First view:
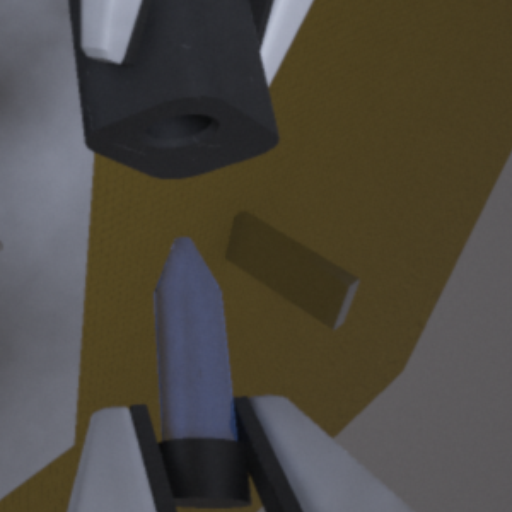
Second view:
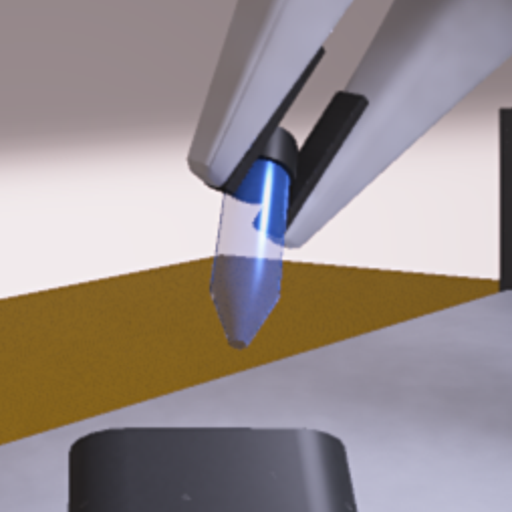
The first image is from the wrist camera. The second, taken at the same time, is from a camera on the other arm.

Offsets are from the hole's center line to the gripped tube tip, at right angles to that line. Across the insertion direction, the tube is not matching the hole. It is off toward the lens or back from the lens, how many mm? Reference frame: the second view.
Back from the lens, 1.9 mm.

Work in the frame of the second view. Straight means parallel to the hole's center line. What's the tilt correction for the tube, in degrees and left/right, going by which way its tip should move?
11° right

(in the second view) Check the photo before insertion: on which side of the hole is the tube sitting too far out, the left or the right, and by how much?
The right, 1.3 mm

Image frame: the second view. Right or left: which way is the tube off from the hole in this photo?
It's off to the right.

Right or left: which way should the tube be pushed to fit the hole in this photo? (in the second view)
It should be pushed to the left.
